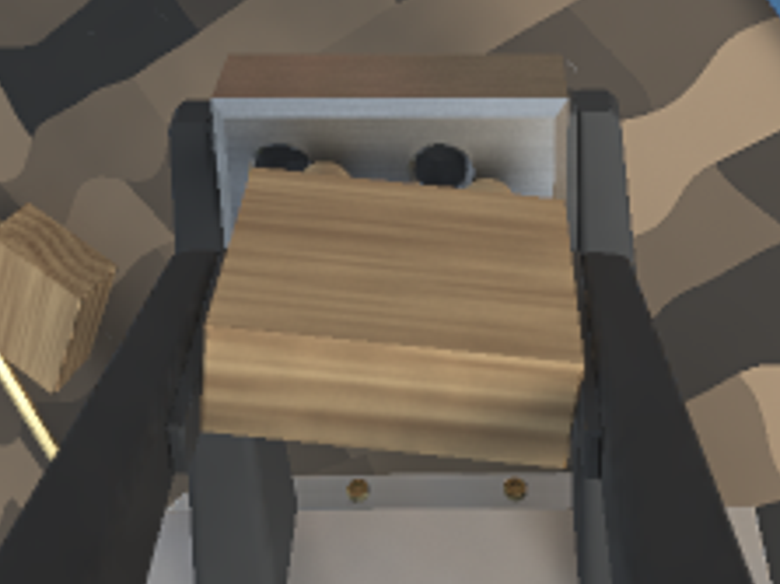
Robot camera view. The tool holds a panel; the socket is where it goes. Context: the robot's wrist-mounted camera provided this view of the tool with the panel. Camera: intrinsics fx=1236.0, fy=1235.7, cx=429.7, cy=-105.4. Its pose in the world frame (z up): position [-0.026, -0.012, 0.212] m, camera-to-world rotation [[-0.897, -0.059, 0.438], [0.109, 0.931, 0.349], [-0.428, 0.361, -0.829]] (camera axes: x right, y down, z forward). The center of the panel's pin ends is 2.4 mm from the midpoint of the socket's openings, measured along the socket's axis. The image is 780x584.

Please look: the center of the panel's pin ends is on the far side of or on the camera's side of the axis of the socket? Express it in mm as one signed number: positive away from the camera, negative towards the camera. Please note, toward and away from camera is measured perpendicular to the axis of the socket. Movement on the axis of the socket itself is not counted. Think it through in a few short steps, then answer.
Leading end at (406, 190), socket at (360, 171)
Gap along the axis ≈ 2.4 mm
Pushed straight in, it lands at (407, 181)
Its miss has a component of 3.8 px away from the camera
Scale that way ≈ 5.72 px/mm
Offset = 3.8 / 5.72 = 0.7 mm
Answer: 0.7
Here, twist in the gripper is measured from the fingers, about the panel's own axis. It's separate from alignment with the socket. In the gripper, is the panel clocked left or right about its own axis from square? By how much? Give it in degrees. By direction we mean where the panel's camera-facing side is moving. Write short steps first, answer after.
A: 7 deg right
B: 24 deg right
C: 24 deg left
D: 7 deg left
Across its leading end, its midline runs from (300, 179) to (512, 201)
Square in the fingers, that would run from (300, 190) to (513, 190)
So it's rolled about 7° right
Answer: A
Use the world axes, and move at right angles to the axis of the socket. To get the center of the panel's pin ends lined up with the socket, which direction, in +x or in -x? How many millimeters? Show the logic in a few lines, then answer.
Move right ≈ -7.2 mm, along [-0.89, 0.22, -0.39]
Move away from the camera ≈ -0.7 mm, along [0.20, 0.98, 0.09]
x: -7.2 × -0.89 + -0.7 × 0.2 = 6.3 mm
Answer: 6.3 mm +x
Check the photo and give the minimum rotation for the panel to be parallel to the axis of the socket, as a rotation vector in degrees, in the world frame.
[0, 0, 0]
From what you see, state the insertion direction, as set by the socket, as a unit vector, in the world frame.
[0.40, 0.00, -0.92]
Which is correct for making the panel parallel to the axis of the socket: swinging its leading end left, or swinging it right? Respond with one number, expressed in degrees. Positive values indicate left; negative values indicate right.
0
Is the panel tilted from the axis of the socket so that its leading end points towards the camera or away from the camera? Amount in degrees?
0 deg
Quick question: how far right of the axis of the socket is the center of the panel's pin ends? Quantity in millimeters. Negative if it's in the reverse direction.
7.2
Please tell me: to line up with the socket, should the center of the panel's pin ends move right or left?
Left
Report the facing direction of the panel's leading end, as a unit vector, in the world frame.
[0.40, 0.00, -0.92]
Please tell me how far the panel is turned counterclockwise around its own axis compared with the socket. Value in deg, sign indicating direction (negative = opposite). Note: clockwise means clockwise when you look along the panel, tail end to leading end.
-7
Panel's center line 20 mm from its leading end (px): (399, 277)
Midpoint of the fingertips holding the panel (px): (399, 268)
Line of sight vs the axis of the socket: 34 deg
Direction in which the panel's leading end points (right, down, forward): [0.03, -0.35, 0.93]
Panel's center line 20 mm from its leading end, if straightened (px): (399, 277)
